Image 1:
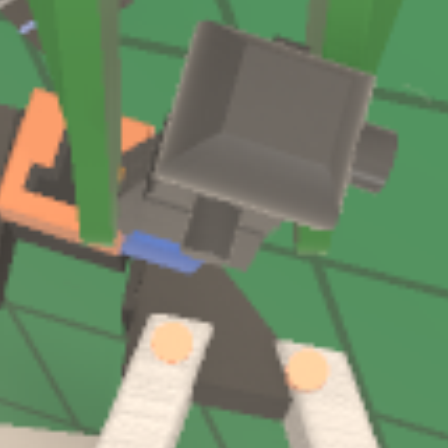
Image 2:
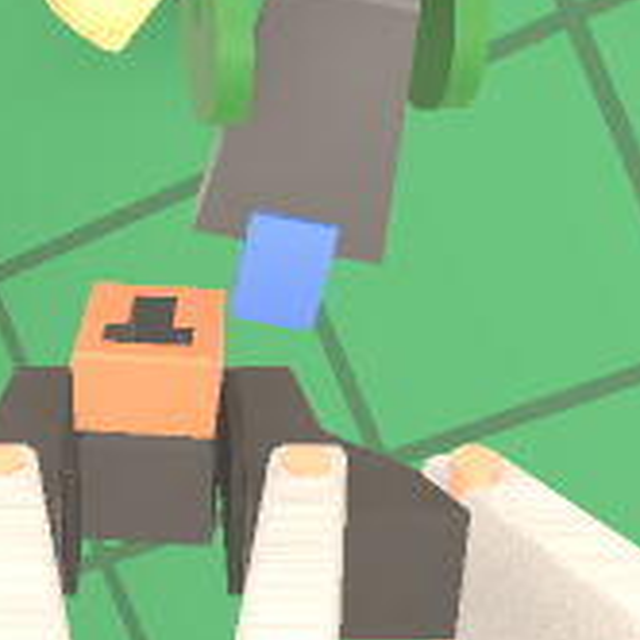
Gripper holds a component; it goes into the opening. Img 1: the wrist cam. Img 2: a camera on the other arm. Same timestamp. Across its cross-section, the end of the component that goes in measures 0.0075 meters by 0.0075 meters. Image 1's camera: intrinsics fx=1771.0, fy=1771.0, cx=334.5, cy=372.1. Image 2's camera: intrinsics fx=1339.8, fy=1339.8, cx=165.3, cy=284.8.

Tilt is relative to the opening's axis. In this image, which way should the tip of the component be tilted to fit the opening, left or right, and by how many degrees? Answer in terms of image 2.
Right, 10 degrees
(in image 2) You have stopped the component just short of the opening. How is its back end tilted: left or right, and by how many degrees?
Right, 10°
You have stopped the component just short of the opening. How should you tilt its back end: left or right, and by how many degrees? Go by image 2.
Left, 10°
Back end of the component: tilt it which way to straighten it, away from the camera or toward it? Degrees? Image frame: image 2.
Toward the camera, 2°
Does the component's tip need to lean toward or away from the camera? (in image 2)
It needs to lean away from the camera.
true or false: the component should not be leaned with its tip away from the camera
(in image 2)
false
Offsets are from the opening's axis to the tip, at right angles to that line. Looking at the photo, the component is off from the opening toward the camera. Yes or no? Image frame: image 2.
Yes
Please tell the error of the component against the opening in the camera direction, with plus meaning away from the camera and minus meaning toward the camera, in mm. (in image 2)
-5 mm
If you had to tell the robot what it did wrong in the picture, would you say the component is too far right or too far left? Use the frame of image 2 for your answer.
I'd say it's too far right.
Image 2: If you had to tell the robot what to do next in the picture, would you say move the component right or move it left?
I'd say move it left.
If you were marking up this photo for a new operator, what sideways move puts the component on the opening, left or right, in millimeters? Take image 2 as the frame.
Left, 11 mm
